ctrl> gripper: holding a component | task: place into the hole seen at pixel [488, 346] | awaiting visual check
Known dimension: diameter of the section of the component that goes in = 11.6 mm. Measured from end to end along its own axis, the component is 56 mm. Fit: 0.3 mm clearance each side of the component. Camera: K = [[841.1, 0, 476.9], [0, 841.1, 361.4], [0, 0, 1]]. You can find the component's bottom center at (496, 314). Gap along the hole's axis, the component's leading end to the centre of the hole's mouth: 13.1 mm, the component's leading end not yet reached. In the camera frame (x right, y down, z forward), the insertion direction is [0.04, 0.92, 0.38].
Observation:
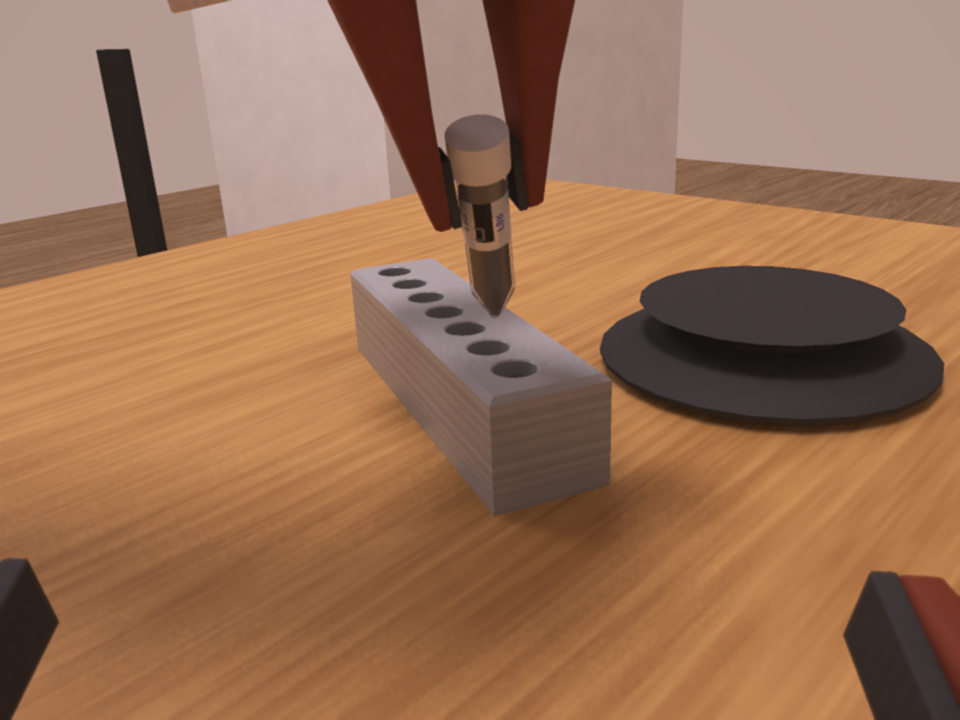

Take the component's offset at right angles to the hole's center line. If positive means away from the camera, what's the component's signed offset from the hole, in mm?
-11 mm
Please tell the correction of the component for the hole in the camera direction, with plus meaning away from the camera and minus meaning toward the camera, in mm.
+11 mm
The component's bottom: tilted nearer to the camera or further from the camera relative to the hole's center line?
Further
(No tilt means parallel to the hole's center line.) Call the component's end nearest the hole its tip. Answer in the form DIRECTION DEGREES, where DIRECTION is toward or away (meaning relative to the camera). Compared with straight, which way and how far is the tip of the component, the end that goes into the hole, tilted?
away 26.6
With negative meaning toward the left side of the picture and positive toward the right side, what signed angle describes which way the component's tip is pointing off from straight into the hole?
+3.0°
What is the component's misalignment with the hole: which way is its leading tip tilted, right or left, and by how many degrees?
Right, 3.0 degrees
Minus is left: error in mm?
2 mm
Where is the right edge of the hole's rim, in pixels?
(509, 346)
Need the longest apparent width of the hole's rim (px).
43 px
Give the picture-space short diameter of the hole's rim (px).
16 px
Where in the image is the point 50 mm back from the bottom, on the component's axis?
(479, 157)
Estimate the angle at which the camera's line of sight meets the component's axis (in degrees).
44.4 degrees
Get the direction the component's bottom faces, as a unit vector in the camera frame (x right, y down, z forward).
[0.09, 0.65, 0.75]
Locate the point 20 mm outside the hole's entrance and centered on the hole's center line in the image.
(485, 278)
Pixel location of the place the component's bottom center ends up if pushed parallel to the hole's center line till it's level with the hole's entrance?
(497, 360)
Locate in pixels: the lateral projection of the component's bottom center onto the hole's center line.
(486, 302)
